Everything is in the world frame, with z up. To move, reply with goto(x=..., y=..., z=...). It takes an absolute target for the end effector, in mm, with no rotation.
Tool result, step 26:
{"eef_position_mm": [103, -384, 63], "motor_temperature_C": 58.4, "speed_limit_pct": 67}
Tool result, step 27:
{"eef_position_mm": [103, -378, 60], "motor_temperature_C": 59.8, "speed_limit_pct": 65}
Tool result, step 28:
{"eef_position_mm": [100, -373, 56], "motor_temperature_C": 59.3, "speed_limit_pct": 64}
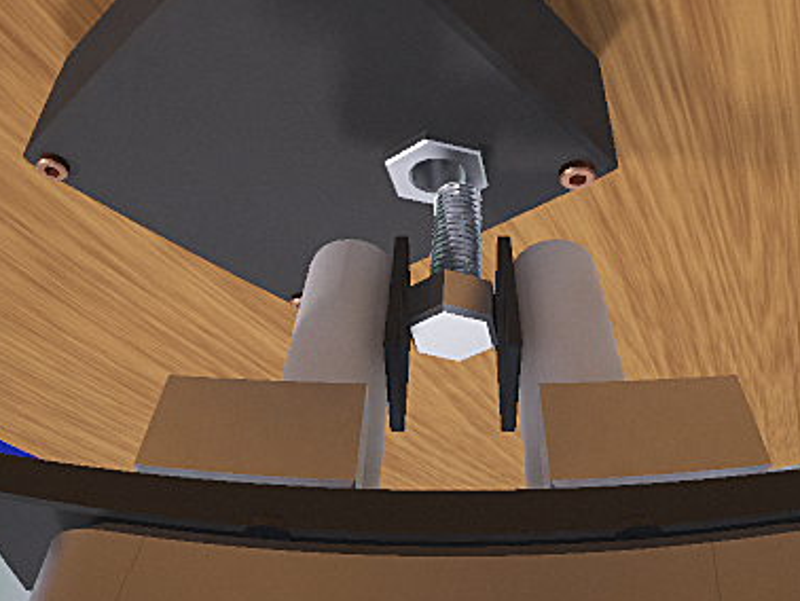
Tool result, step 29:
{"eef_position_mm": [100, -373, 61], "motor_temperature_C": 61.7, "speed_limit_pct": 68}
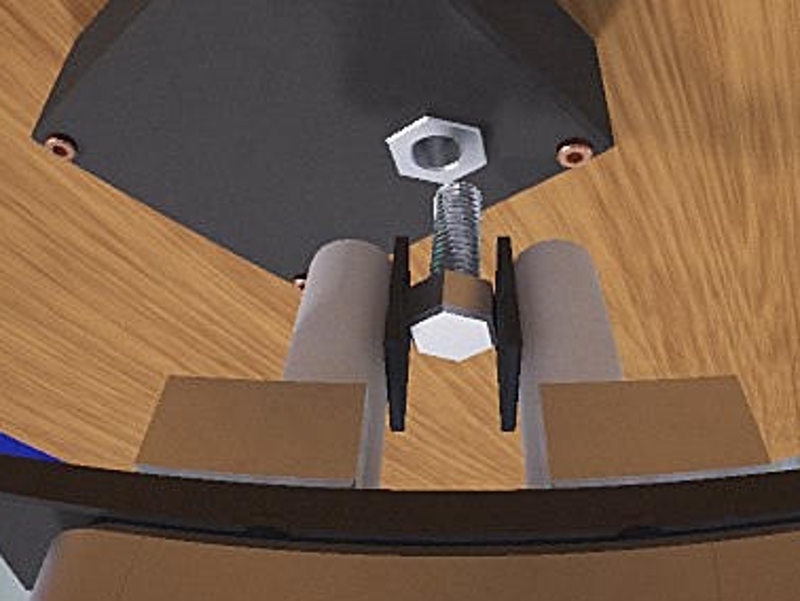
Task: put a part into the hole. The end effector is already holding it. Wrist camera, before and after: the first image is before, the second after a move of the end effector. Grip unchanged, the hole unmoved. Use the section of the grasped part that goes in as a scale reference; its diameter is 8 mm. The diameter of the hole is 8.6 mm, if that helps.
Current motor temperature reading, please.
61.7 C
